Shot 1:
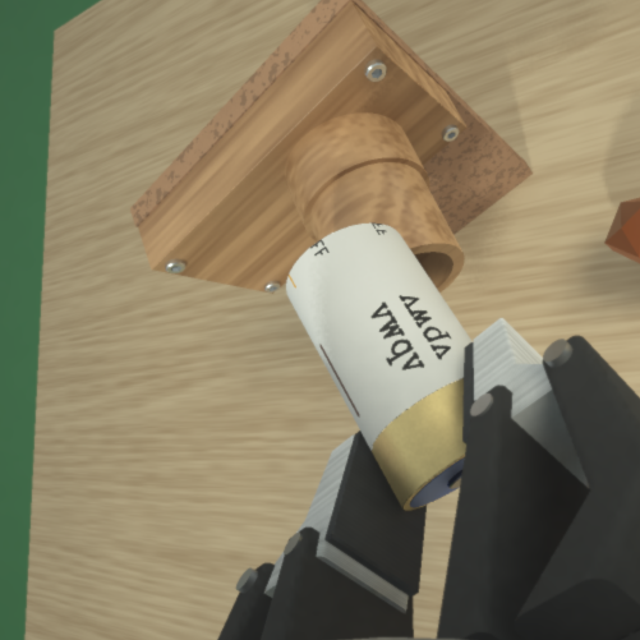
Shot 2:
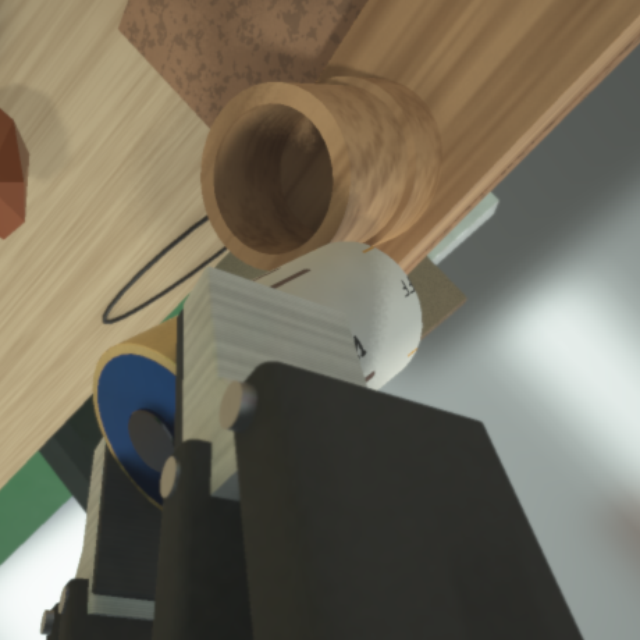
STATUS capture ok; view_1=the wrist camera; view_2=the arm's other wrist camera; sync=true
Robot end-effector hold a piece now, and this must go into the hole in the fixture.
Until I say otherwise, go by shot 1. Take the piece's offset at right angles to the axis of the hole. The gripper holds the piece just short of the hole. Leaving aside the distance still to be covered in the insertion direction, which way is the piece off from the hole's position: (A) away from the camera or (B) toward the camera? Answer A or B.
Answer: B
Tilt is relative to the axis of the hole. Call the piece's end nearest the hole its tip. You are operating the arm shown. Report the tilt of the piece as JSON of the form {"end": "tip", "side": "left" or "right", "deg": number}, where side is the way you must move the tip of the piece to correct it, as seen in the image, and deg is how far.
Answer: {"end": "tip", "side": "right", "deg": 6}
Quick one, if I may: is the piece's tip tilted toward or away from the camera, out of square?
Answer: Away
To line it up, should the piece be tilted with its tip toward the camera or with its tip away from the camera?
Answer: Tilt it 4° with its tip toward the camera.
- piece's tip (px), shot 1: (347, 268)
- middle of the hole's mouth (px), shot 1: (407, 283)
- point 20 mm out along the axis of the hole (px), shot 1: (432, 335)
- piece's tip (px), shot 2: (352, 314)
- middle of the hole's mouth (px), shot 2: (269, 182)
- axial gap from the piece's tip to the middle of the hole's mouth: 6 mm
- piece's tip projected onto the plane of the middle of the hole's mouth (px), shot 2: (363, 308)
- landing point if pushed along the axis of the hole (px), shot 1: (339, 251)
